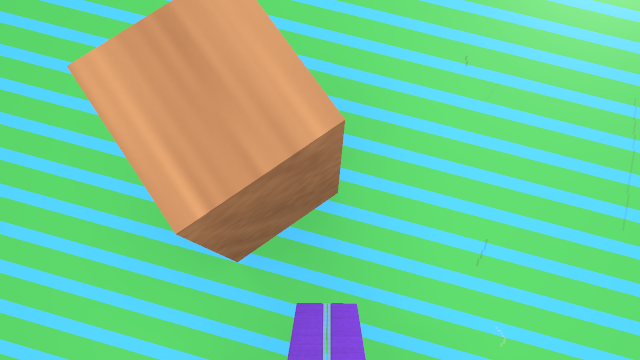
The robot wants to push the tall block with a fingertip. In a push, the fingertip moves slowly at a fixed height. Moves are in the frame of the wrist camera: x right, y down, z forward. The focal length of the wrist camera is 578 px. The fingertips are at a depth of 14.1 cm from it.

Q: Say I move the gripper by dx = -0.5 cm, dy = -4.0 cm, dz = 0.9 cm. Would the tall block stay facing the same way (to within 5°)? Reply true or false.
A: false
